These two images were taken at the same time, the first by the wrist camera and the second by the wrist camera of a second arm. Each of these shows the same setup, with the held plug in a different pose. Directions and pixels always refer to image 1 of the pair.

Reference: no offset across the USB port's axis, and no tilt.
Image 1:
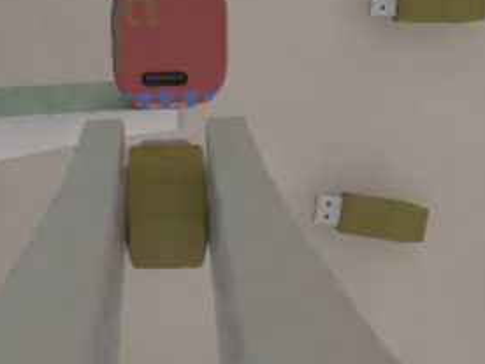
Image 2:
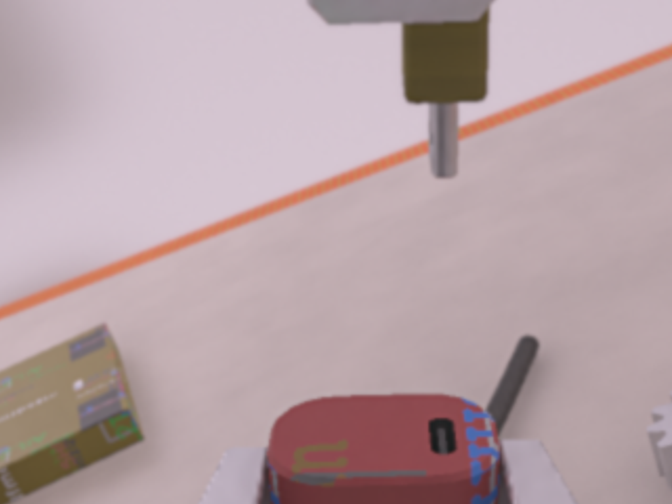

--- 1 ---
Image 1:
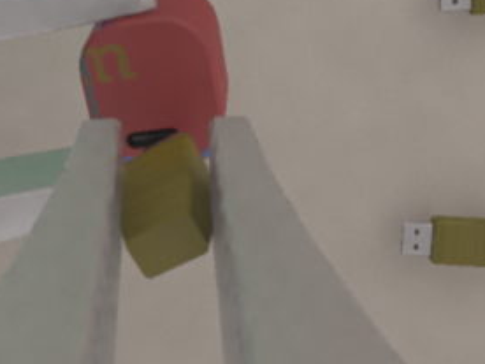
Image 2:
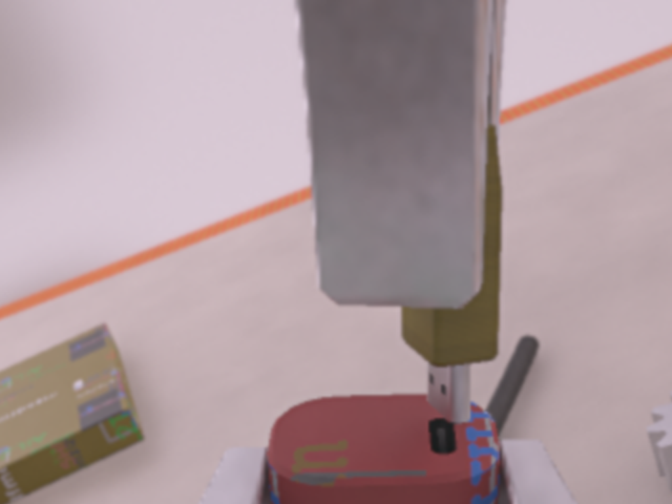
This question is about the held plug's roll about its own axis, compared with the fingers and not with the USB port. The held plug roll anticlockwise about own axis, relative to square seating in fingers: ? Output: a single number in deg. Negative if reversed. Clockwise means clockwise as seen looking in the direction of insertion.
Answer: 28
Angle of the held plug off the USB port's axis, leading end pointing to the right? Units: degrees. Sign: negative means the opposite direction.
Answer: -6
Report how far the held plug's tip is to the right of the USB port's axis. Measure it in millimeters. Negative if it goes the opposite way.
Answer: 2
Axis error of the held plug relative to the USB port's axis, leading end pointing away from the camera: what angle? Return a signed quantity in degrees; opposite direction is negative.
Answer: 2
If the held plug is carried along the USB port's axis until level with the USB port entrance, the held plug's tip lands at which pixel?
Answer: (166, 141)
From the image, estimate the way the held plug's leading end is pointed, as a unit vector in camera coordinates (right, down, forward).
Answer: [0.04, -0.46, 0.89]
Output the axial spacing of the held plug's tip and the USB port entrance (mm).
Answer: 2 mm

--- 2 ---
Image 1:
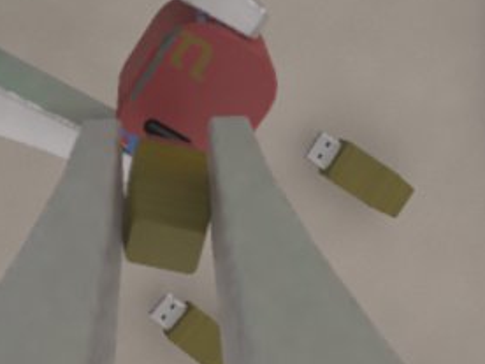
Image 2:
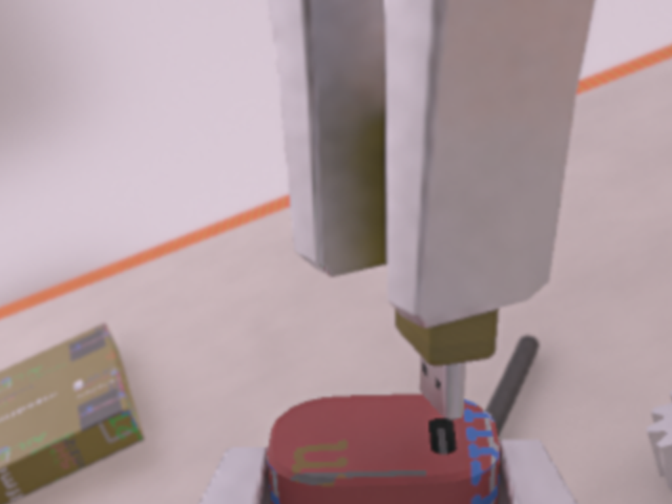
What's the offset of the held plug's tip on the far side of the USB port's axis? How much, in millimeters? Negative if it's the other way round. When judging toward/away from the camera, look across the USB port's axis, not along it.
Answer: 0
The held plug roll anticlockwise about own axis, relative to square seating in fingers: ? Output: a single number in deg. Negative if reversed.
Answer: -14
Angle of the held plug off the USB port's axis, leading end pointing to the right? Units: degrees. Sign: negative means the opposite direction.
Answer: 2
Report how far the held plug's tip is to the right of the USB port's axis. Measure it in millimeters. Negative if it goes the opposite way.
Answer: 0
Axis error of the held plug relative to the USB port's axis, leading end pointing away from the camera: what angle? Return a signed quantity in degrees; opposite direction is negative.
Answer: -1
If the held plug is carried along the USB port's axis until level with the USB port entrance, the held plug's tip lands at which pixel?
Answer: (168, 135)
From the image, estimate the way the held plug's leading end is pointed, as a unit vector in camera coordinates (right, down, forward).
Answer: [0.06, -0.47, 0.88]
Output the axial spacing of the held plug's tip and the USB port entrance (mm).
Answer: 4 mm
